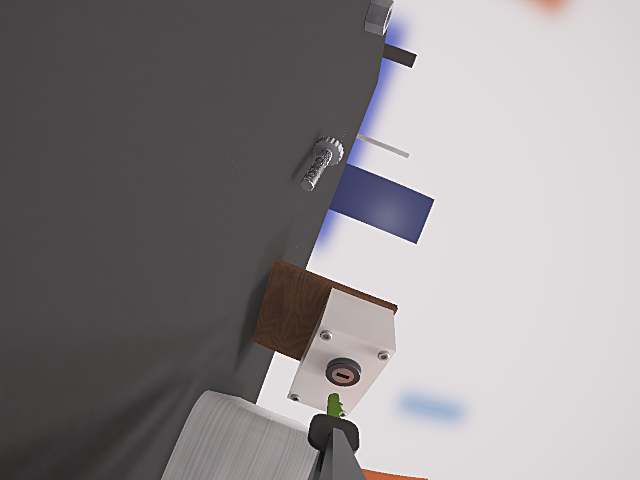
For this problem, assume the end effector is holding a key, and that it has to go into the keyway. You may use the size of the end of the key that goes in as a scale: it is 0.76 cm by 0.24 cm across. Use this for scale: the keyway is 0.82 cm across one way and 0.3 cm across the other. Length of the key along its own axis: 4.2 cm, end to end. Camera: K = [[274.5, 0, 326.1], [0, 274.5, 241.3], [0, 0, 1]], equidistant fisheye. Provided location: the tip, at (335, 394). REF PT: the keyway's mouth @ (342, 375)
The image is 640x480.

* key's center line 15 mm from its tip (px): (335, 411)
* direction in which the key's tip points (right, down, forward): [0.05, -0.05, 1.00]

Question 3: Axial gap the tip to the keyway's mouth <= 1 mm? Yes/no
no
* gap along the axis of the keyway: 23 mm
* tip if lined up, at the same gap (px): (337, 405)
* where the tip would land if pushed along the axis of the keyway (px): (341, 365)

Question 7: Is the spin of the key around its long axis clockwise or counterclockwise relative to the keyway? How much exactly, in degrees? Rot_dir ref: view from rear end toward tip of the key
Hard to tell from this view: probably between 11 degrees clockwise and 18 degrees counterclockwise. I'd look again from closer, or from another side.

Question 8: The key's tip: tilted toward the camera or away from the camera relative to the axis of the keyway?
away

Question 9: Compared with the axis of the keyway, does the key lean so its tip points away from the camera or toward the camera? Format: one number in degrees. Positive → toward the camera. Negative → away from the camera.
-17

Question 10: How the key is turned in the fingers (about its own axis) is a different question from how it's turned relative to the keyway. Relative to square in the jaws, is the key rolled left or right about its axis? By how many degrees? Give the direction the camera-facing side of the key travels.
Unclear from this view: somewhere between 20 degrees left and 9 degrees right. A closer look or another angle would help.

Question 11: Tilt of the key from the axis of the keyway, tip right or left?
left

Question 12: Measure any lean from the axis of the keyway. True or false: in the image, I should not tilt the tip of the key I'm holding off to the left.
True

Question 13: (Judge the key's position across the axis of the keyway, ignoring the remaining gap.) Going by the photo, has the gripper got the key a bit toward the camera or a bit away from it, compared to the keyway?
A bit toward the camera, 9 mm.

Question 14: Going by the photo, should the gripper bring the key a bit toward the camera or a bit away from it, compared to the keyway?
A bit away from the camera, 9 mm.
